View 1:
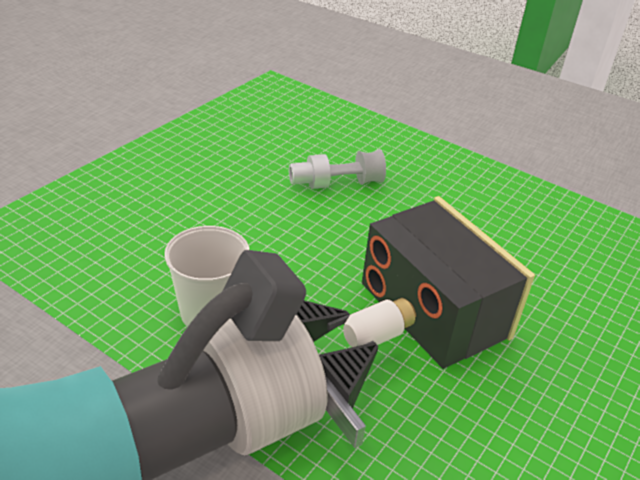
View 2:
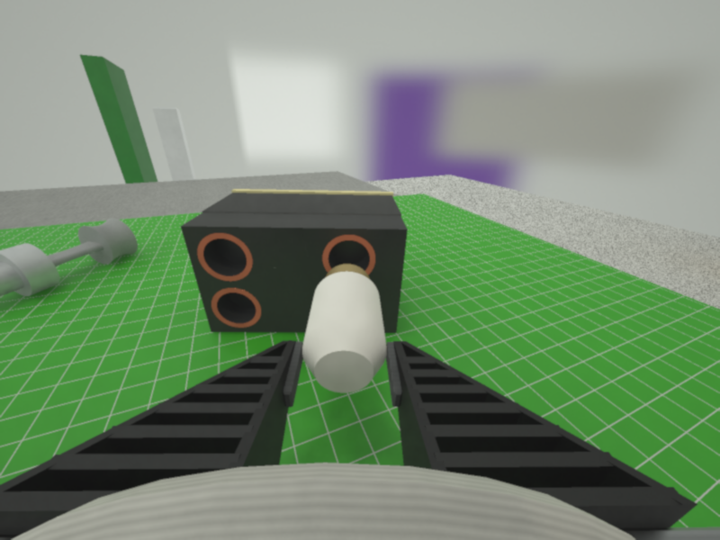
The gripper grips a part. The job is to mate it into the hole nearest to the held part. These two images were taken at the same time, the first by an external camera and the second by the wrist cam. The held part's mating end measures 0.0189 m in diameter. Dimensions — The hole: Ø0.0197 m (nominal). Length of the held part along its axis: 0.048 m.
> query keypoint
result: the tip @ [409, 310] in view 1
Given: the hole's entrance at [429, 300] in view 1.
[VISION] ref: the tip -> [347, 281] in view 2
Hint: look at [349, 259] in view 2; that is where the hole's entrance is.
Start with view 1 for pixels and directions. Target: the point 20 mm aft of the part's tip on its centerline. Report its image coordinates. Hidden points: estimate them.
[385, 320]
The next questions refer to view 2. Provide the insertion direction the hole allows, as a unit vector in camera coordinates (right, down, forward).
[-0.02, -0.47, 0.88]
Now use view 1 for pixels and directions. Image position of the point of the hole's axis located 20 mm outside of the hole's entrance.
[406, 310]
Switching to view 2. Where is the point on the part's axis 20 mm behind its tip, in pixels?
[346, 309]
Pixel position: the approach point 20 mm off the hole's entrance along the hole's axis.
[348, 281]
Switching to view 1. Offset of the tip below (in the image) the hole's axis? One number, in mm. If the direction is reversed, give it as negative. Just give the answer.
0.6
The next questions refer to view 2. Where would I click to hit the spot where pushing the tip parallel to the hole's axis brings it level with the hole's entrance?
[348, 262]
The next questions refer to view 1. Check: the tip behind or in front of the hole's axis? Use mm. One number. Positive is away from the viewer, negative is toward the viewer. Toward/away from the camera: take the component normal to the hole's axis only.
1.6
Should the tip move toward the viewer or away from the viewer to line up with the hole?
toward
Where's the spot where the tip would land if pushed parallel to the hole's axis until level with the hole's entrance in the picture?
[428, 301]
